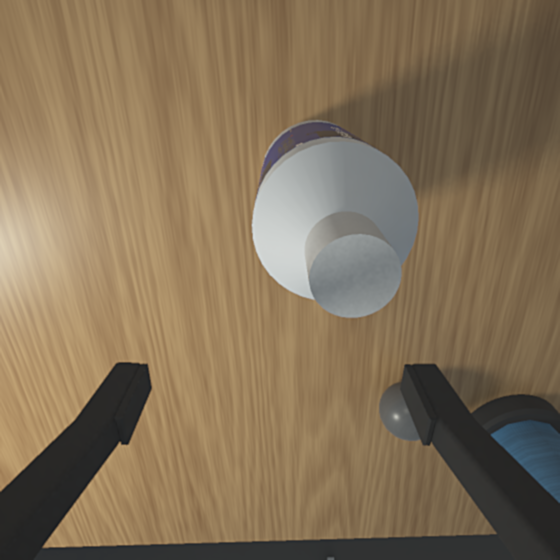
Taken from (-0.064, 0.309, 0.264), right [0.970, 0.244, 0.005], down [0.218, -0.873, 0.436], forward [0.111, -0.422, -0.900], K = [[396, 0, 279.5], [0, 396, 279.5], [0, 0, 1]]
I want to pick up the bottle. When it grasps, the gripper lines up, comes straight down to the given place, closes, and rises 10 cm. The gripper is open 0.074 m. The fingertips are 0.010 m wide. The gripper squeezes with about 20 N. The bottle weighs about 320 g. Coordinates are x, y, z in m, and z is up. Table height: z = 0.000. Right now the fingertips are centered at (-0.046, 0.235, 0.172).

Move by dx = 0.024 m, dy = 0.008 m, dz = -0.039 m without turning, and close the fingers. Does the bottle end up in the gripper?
No.

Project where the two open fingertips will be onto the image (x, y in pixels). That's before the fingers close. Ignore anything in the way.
(245, 304) and (440, 305)

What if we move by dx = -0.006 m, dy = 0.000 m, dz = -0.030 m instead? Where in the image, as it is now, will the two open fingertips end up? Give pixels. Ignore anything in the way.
(158, 317) and (362, 318)

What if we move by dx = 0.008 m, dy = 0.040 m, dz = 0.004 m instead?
(194, 267) and (496, 269)
